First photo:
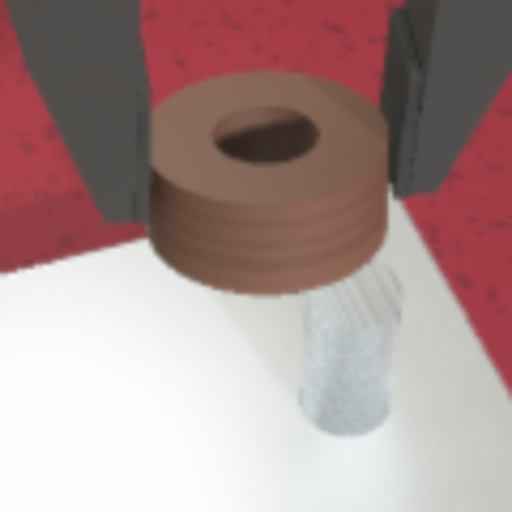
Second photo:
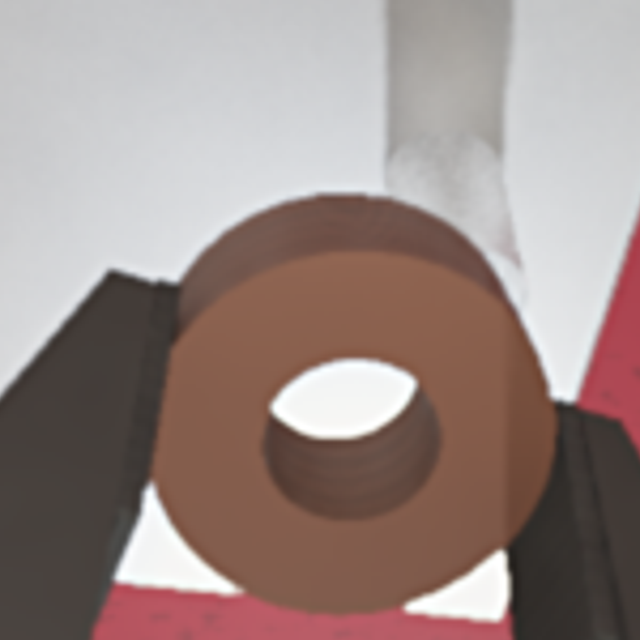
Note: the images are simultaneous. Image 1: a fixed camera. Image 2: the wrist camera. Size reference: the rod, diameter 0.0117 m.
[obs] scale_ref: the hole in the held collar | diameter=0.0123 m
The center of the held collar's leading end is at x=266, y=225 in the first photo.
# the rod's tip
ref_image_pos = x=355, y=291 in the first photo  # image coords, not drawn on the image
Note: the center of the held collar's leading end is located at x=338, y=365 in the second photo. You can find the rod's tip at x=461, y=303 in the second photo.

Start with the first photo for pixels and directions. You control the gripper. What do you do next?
Swing the held collar's rear end 4° right and 12° toward the camera, pivoting on its leading end. Shift the held collar 11.2 mm right and 2.9 mm away from the camera. Then slide it straight on.

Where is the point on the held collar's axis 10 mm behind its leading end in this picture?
x=265, y=153

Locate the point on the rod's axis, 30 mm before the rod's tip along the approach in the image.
x=373, y=114

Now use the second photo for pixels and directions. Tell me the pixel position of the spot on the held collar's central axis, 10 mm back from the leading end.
x=349, y=426

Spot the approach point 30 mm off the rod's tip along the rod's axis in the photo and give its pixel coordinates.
x=499, y=558

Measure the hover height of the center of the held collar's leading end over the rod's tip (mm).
13.4 mm

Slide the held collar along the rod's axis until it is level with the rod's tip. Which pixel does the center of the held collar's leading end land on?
x=336, y=267

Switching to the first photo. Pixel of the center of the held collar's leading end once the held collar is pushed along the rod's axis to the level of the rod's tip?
x=262, y=301
